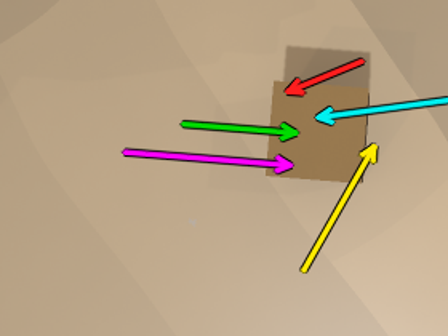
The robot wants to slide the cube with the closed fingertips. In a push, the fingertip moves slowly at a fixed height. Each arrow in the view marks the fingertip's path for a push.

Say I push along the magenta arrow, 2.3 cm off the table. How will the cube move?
It slides, and turns counterclockwise by about 15° (seen from above).
